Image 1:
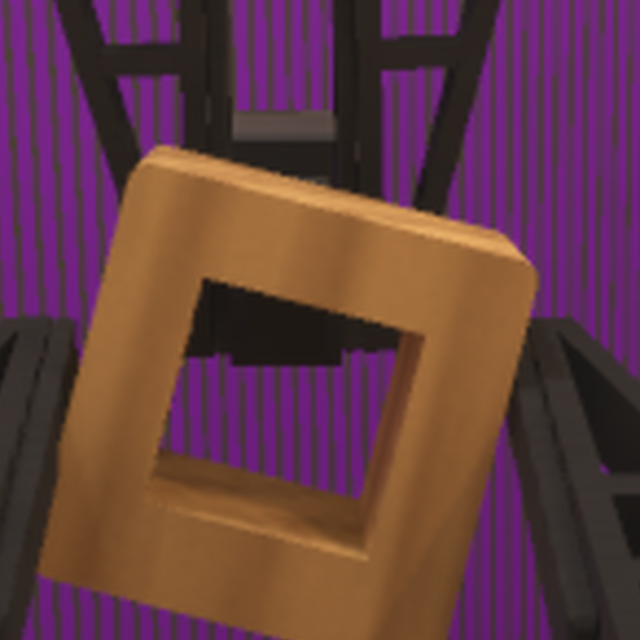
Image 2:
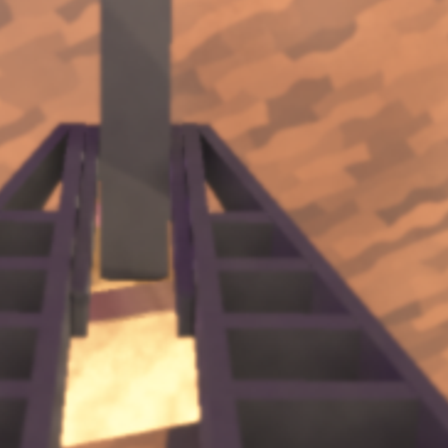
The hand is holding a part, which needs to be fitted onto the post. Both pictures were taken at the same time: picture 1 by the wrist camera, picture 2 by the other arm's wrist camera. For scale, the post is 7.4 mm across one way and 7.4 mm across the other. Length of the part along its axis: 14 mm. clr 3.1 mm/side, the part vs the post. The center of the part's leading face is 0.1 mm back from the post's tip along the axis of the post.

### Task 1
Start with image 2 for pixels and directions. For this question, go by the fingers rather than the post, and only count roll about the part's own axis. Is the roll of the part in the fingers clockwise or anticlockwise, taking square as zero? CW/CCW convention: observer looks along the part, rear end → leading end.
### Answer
Clockwise

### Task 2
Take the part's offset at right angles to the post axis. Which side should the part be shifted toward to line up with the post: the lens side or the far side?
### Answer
the lens side

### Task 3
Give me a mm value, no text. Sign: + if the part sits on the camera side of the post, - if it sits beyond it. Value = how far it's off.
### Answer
-4

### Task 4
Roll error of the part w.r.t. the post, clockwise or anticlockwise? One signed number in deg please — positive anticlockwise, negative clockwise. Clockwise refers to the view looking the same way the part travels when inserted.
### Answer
-14

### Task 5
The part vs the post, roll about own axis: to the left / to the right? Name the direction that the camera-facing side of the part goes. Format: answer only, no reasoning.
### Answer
Right
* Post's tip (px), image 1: (286, 313)
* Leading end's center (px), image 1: (285, 372)
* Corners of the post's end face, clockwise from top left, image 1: (247, 273), (325, 273), (325, 352), (247, 352)
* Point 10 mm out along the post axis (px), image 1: (286, 340)
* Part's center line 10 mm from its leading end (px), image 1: (285, 405)
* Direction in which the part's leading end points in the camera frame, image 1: [-0.01, 0.01, 1.00]
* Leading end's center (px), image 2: (131, 252)
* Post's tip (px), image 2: (133, 268)
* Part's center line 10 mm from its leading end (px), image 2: (131, 329)
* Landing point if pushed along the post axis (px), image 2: (131, 250)
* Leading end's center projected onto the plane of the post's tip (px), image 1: (285, 372)
